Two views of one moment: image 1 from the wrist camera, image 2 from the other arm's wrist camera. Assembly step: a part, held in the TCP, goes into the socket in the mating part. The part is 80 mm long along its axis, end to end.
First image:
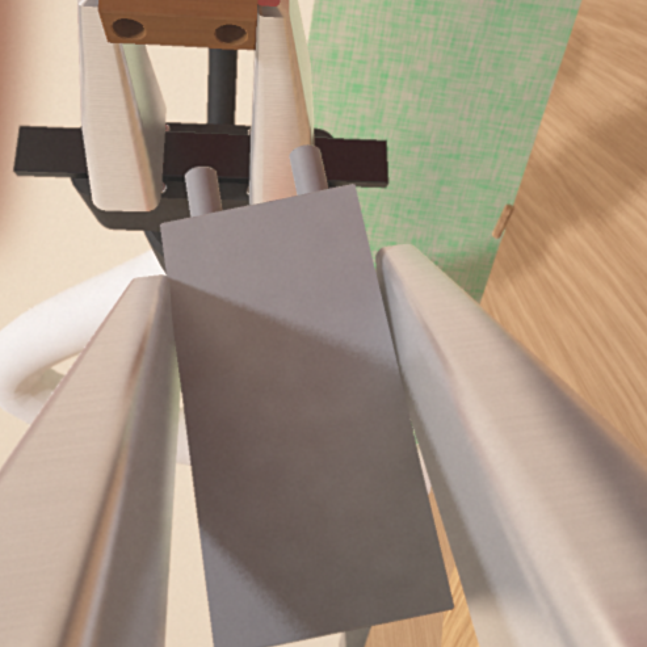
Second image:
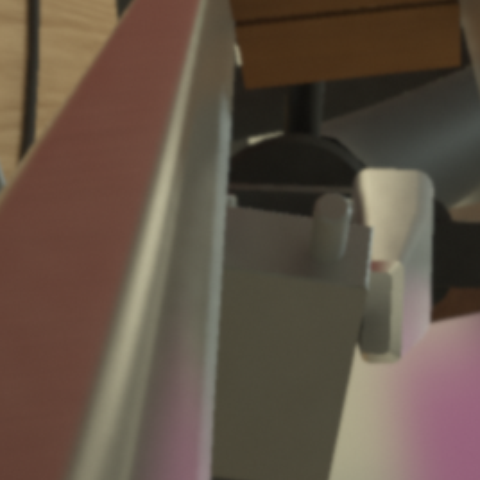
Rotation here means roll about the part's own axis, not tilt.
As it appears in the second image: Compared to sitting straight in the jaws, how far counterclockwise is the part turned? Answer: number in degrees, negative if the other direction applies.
-5

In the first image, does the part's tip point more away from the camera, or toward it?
Away

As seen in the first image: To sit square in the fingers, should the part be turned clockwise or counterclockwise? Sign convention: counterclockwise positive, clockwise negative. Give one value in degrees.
-5
